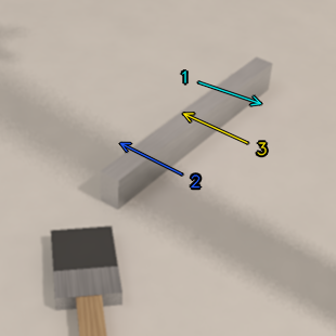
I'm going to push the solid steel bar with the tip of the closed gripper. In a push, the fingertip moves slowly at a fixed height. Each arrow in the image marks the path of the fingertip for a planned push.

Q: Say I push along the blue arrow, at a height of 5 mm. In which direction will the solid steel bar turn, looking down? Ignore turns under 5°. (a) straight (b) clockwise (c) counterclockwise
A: b
